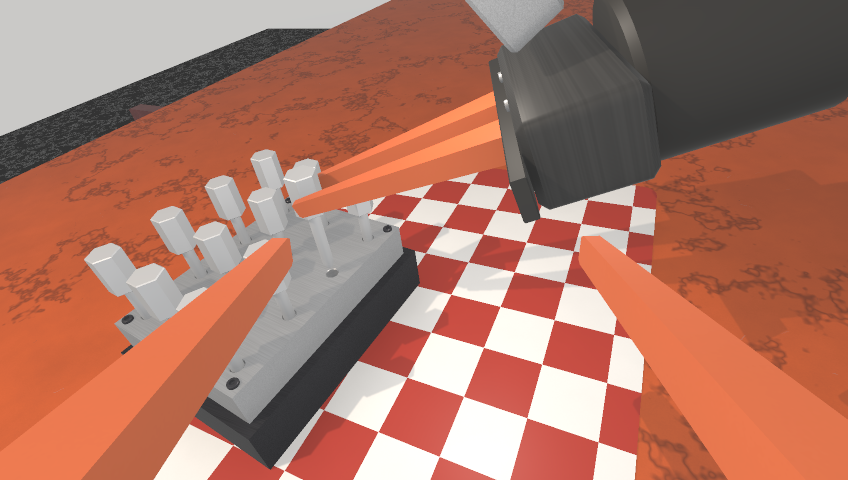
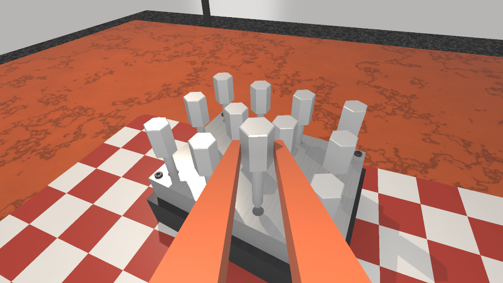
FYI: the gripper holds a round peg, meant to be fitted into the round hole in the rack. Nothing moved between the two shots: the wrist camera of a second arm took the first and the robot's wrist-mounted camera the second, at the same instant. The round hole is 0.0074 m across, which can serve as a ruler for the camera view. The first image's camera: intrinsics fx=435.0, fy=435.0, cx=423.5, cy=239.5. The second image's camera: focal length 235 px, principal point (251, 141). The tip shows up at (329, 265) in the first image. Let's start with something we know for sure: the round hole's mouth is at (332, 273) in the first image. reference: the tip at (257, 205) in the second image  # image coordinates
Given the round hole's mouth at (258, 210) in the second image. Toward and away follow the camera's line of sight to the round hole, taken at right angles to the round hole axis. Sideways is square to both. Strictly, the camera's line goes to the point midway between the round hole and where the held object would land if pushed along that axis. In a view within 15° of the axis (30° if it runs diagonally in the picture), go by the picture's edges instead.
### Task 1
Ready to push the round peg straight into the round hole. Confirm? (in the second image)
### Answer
Yes. It's lined up and straight, so guide it straight in.

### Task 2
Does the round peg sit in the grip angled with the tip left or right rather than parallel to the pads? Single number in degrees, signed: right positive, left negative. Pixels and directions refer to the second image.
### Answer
0.2

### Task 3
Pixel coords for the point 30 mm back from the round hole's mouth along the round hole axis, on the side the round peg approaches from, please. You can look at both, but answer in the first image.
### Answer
(319, 234)

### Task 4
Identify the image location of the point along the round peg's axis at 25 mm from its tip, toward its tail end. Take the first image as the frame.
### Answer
(318, 232)

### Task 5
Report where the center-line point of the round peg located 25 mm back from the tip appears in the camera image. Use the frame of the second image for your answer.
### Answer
(257, 179)

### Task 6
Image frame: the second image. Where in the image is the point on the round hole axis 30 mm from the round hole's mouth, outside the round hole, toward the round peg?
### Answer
(258, 181)

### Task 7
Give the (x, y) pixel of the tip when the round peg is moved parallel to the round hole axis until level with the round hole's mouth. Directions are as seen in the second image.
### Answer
(257, 210)

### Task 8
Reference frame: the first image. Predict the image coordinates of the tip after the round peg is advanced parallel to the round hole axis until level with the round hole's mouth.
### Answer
(332, 273)
